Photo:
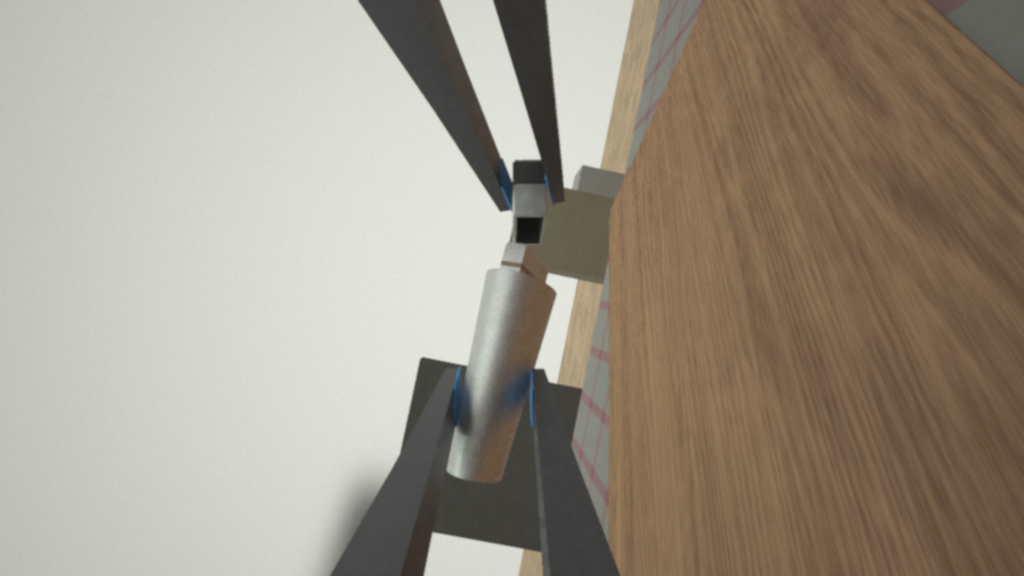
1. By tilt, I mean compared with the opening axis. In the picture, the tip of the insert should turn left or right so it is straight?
left
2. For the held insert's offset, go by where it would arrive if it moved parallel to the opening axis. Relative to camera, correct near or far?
Far
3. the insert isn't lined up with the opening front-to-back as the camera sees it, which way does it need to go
back, away from the camera
